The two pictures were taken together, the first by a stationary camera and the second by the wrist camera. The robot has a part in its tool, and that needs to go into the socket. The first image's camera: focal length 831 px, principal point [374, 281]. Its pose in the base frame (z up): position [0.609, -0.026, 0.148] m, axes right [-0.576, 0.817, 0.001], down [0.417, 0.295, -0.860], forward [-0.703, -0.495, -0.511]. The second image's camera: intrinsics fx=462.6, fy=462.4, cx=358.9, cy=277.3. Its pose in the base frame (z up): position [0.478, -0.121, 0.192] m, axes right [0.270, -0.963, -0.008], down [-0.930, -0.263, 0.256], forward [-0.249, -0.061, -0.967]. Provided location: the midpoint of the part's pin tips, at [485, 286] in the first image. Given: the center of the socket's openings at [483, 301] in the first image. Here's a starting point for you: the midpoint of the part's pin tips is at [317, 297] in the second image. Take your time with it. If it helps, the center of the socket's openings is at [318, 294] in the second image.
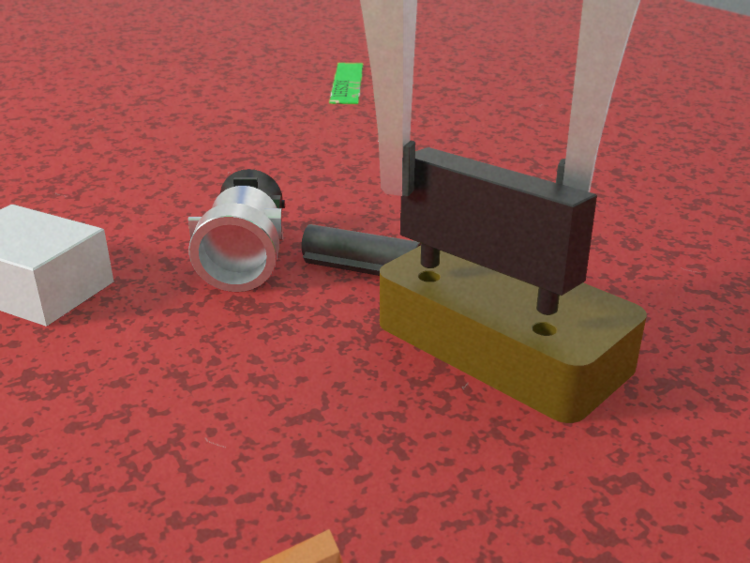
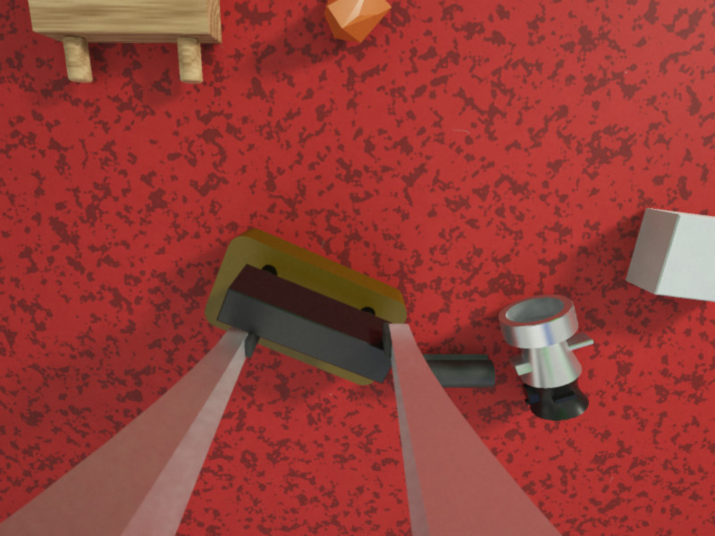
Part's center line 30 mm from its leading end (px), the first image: [492, 188]
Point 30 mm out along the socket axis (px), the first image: [491, 207]
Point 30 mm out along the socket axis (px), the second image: [309, 320]
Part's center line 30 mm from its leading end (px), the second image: [309, 332]
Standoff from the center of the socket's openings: 4.9 mm
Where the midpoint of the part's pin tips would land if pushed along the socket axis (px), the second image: [318, 294]
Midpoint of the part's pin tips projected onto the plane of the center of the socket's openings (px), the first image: [484, 301]

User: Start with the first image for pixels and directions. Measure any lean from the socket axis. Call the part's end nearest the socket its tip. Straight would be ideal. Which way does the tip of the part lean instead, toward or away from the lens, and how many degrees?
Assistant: Toward the lens, 4°

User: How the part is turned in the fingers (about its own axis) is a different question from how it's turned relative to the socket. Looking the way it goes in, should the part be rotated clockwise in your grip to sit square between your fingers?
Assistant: No

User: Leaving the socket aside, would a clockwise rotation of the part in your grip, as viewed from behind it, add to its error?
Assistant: Yes

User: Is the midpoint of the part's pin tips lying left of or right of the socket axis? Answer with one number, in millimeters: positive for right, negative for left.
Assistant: 0.0
